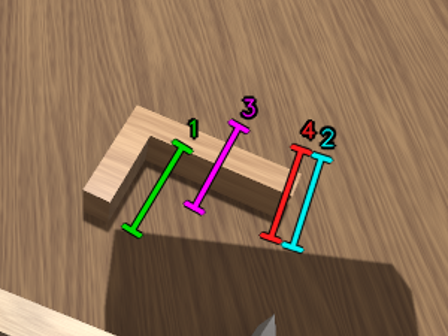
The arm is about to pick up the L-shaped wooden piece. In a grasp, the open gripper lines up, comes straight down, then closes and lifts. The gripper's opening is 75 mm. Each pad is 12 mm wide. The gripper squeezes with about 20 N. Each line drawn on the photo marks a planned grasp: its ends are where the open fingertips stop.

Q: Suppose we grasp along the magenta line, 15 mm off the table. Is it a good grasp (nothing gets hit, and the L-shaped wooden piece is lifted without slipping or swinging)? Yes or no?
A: Yes
